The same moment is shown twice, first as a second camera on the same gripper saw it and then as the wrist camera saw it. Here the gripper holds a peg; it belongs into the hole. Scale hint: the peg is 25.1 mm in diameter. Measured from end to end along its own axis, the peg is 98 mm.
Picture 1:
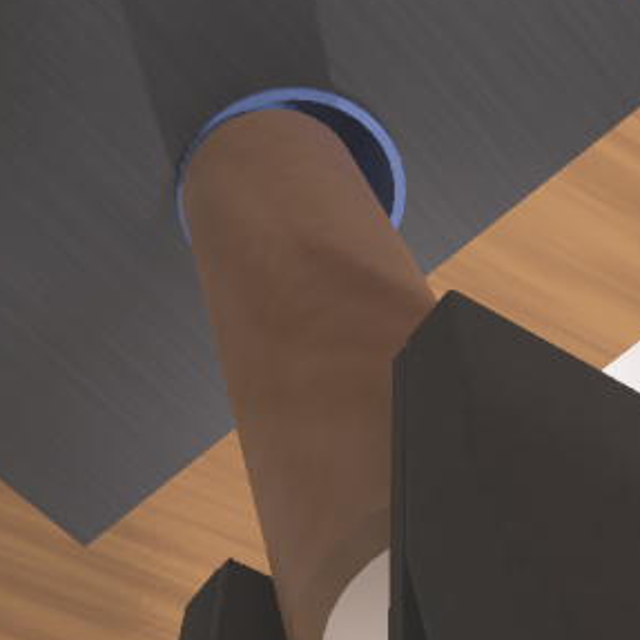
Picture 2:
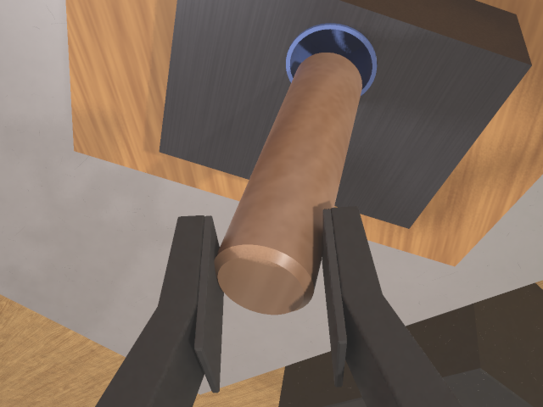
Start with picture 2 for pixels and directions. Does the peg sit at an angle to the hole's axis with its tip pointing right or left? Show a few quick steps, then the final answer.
Tip at [328, 81]
50 mm back along its center line: [301, 163]
If it were straight, that would be at [312, 173]
The difference has a component of 13.0 px left
At about 3.29 px/mm, that's 13.0 / 3.29 = 4.0 mm
Its tail end leans asin(4.0 / 50) = 5° that way, so its tip points right
So: right
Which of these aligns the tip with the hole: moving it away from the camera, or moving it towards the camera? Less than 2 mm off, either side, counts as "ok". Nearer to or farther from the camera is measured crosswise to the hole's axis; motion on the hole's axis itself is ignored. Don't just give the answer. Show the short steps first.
Picture 2: tip at [328, 81], hole at [330, 67]
Picture 1: tip at [268, 187], hole at [292, 196]
Let g be the gap along the axis, d the offset away from picture 2's camera, and s the offset to the right in picture 2
s ≈ 0.2 mm
In picture 2 it looks 5.1 mm out along the axis: 0.53 g + 0.85 d = 5.1
In picture 1 it looks -1.9 mm out along the axis: 0.4 g - 0.68 d + 0.62 s = -1.9
Solving: g = 2.5 mm, d = 4.4 mm
So: towards
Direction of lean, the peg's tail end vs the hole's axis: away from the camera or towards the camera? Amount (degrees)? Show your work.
If it were straight, the peg would be seen about 34° from end-on
It's seen about 31° from end-on
Its tail end leans 34 - 31 = 3° towards the camera, so its tip points away from the camera
So: towards, 3 deg
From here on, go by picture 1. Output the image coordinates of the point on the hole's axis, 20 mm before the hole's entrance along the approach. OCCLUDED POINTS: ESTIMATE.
[303, 255]
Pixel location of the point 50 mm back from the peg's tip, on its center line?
[335, 350]
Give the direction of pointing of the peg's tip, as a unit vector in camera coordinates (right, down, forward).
[-0.27, -0.35, 0.90]
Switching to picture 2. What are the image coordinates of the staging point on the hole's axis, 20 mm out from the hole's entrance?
[325, 99]
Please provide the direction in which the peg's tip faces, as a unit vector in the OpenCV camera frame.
[0.24, -0.67, 0.71]
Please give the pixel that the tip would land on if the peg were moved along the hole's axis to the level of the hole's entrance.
[329, 77]
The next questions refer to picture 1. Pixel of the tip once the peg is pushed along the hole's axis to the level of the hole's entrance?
[267, 181]
